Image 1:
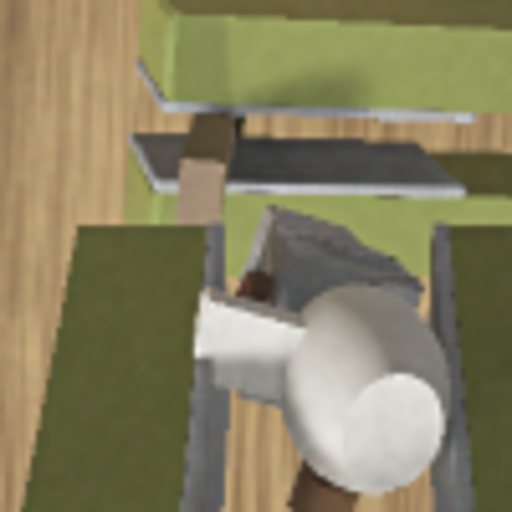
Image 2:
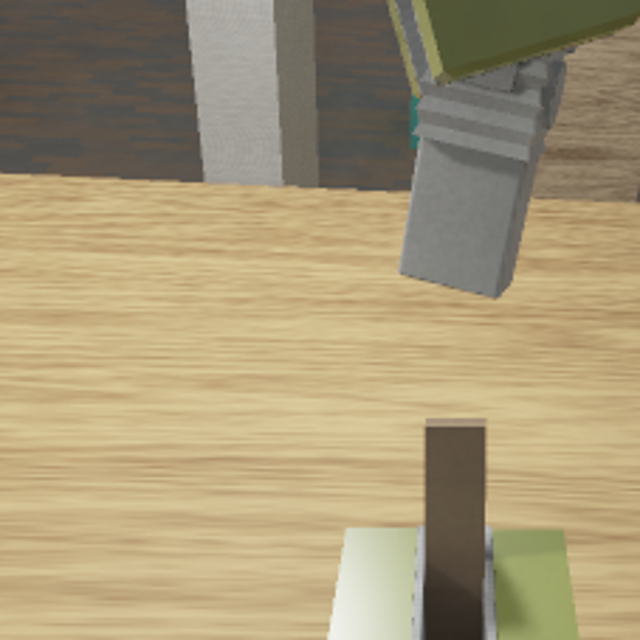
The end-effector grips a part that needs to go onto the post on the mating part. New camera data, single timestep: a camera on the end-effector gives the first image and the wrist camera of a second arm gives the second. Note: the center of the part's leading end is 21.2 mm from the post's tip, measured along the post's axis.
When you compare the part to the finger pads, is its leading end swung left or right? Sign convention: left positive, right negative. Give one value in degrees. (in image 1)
9
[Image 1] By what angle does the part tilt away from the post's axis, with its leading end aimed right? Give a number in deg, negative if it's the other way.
-7
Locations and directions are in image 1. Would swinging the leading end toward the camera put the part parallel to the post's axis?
Yes
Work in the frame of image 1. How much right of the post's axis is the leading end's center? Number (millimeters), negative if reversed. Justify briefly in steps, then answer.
Leading end at [289, 276], post at [199, 198]
Gap along the axis ≈ 21.2 mm
Pushed straight on, it lands at [293, 209]
Its miss has a component of 94.3 px right
Scale that way ≈ 9.0 px/mm
Offset = 94.3 / 9.0 = 10.5 mm
Answer: 10.5
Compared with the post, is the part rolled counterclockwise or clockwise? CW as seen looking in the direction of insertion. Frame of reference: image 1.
Clockwise
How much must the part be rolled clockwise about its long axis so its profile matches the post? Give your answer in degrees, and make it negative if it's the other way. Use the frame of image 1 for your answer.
-13
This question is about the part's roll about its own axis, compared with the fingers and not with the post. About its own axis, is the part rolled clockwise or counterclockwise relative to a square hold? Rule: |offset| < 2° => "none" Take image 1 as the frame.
Clockwise
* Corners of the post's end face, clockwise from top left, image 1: [181, 158], [224, 163], [217, 237], [174, 232]
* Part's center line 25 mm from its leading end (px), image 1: [326, 331]
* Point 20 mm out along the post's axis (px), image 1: [185, 260]
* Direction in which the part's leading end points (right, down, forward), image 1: [-0.18, -0.10, 0.98]
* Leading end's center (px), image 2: [455, 280]
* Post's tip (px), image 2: [455, 422]
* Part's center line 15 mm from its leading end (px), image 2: [478, 157]
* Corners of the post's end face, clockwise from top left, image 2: [425, 418], [486, 418], [486, 427], [424, 426]
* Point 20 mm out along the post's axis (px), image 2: [457, 280]
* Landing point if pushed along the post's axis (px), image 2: [454, 442]
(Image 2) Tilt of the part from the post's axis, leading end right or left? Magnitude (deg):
10° left
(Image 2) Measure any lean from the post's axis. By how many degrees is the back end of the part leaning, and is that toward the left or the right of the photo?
10°, toward the right.
